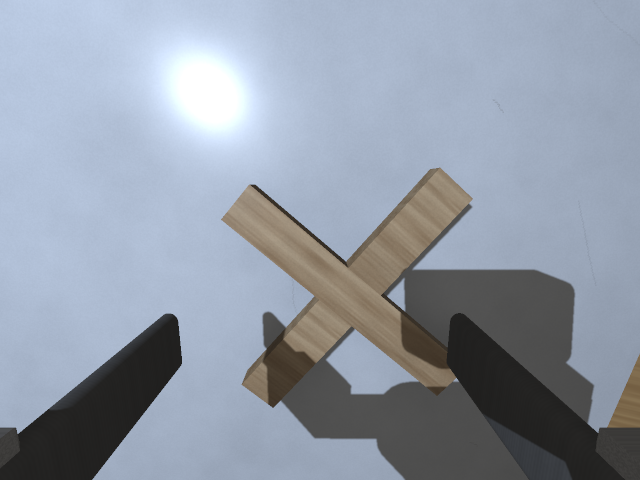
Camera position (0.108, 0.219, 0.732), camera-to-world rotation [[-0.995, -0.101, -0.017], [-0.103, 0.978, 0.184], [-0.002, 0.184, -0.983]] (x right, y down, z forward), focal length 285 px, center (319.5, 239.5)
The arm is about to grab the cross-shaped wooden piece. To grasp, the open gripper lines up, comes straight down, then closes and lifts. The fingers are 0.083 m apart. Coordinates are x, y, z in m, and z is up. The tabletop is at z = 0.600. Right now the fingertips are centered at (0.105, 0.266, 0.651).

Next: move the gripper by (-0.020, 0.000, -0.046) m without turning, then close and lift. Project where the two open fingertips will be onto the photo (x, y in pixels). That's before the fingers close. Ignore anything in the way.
(269, 292) and (446, 292)

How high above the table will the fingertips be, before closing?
0.005 m

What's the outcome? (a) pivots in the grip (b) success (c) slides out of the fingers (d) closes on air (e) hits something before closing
b

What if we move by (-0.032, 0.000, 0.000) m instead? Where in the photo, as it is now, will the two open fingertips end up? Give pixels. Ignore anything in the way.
(282, 351) and (548, 351)

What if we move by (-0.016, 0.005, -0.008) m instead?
(238, 346) and (482, 346)
